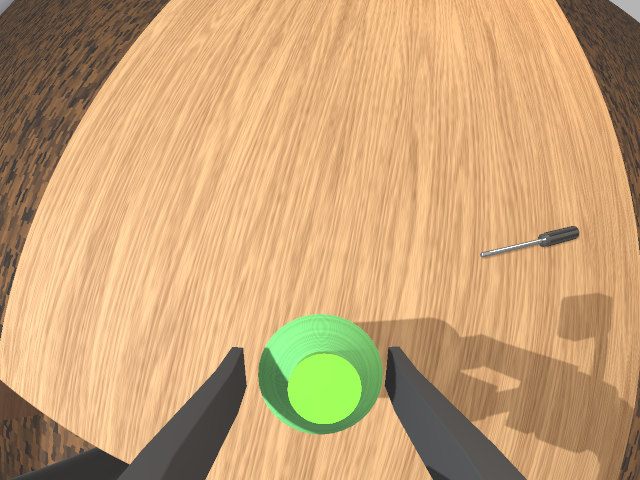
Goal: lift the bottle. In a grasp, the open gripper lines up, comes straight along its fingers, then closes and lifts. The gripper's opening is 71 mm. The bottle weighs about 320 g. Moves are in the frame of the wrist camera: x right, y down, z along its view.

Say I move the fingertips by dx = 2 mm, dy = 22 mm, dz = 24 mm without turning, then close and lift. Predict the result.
It's held firmly, and lifts cleanly.

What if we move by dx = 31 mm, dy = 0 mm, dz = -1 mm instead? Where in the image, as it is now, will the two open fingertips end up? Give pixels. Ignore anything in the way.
(307, 370) and (444, 363)

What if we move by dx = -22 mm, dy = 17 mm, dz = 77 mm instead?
(240, 348) and (335, 349)

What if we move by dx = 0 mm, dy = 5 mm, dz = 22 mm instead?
(253, 360) and (378, 360)

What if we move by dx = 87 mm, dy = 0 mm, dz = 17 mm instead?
(409, 355) and (514, 343)

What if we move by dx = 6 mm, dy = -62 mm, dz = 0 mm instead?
(253, 243) and (402, 243)

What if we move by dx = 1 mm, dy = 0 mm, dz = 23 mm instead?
(255, 352) and (380, 351)

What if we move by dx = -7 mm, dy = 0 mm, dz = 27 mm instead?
(244, 349) and (366, 350)
